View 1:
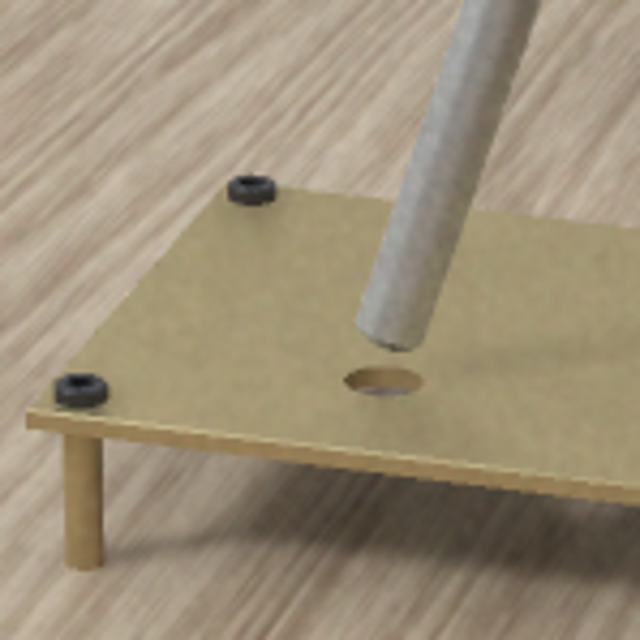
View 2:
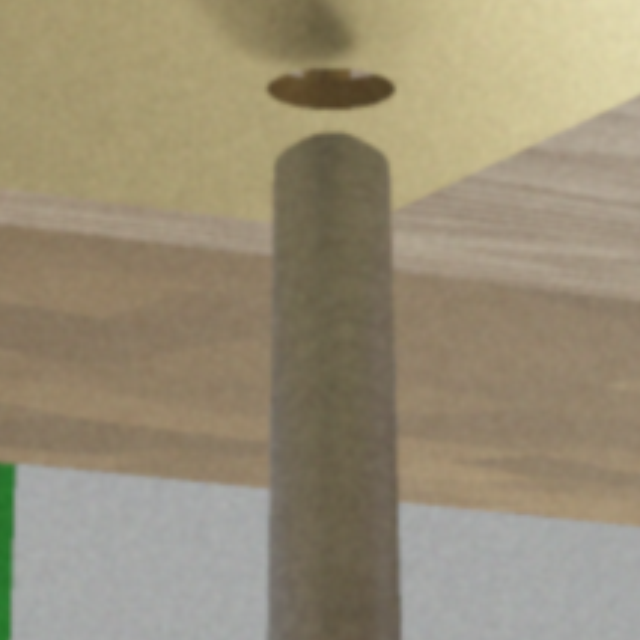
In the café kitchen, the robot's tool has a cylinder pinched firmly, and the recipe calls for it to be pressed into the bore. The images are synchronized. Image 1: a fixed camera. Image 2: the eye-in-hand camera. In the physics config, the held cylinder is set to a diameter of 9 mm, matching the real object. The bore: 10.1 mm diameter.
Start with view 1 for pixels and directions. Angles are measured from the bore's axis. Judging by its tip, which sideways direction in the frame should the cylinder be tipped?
Right

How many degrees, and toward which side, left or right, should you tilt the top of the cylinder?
18 degrees, left

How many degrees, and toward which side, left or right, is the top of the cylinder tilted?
18 degrees, right

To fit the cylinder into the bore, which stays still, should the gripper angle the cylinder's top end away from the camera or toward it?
Angle the top end 4 degrees toward the camera.
